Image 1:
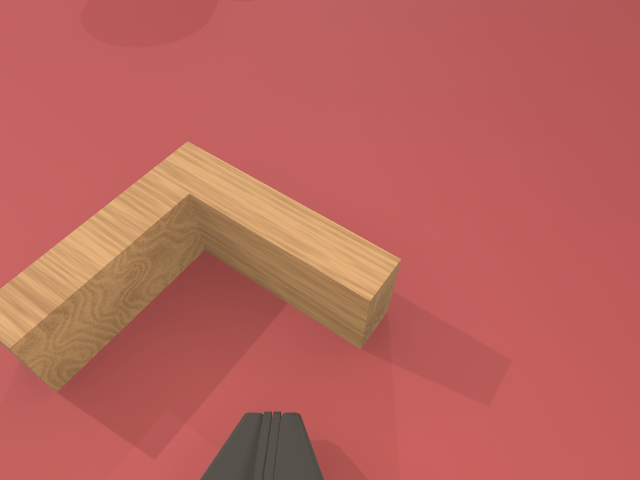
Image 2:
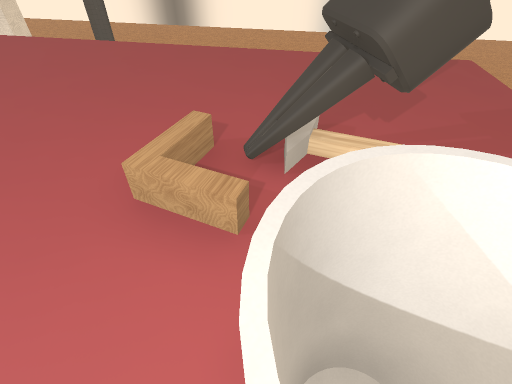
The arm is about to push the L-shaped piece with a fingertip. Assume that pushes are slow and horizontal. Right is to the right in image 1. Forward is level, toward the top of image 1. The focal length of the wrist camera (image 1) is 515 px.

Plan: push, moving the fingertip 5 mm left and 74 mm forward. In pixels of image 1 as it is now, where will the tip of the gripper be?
(270, 217)

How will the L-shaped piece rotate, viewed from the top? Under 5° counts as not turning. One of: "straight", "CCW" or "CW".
CCW
